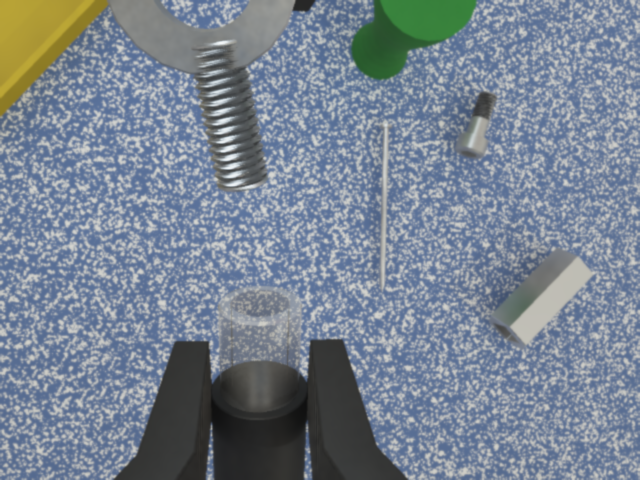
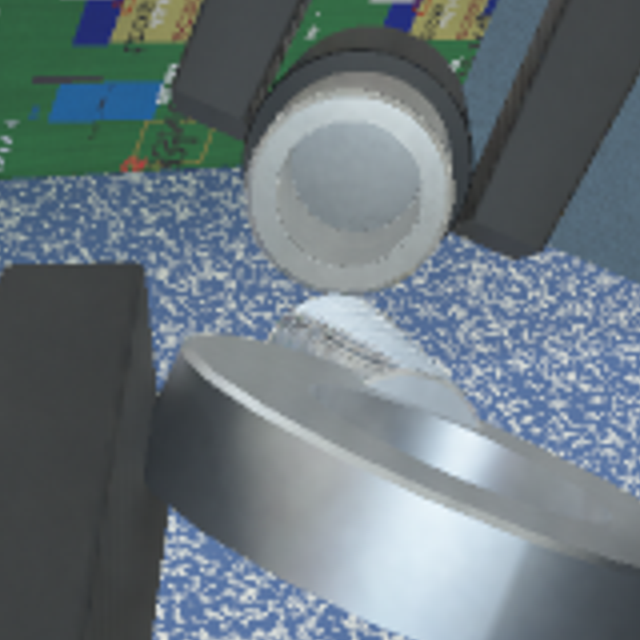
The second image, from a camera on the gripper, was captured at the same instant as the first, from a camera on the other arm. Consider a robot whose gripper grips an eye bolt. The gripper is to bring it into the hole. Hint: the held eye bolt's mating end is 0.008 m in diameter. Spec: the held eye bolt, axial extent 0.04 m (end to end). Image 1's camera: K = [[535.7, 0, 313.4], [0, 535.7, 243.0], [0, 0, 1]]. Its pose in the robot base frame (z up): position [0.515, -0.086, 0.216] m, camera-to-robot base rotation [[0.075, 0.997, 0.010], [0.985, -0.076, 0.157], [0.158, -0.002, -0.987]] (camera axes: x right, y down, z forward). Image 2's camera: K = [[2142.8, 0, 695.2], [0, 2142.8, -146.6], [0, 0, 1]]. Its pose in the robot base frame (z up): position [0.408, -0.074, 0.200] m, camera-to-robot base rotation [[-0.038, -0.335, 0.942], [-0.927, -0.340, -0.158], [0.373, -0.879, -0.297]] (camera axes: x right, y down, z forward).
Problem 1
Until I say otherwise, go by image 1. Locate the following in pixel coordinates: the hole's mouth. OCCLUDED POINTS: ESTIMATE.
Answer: [260, 302]
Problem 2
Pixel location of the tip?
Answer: [243, 183]
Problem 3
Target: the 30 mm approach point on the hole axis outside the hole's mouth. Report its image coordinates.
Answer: [261, 97]
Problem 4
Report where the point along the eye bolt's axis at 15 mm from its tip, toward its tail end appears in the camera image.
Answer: [222, 80]
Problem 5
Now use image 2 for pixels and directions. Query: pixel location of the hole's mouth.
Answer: [349, 194]
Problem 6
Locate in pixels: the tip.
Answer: [331, 366]
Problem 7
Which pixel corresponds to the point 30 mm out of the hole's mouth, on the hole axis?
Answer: [323, 280]
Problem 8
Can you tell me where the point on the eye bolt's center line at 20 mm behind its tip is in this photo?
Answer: [399, 458]
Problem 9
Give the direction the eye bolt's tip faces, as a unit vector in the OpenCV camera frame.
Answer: [-0.31, 0.03, 0.95]
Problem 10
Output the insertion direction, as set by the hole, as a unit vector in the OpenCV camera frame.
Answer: [-0.12, 0.02, 0.99]
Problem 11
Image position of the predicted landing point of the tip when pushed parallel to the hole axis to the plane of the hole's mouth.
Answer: [345, 306]
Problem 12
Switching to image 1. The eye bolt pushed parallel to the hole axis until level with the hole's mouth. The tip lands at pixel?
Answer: [243, 284]
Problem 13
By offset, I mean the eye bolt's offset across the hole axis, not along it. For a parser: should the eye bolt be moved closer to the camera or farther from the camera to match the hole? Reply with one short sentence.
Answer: It should be moved closer to the camera.
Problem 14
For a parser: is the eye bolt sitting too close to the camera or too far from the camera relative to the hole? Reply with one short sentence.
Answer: It is too far from the camera.
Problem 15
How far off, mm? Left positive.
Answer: 2.5 mm
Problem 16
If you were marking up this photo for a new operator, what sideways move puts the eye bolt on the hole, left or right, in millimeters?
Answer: Right, 2.5 mm
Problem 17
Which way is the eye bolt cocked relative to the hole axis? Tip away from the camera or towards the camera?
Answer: away
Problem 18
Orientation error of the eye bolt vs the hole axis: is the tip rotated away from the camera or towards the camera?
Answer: away
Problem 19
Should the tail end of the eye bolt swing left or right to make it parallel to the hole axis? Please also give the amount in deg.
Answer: 10 deg right
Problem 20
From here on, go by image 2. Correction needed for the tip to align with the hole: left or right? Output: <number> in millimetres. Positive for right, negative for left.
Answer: +0.2
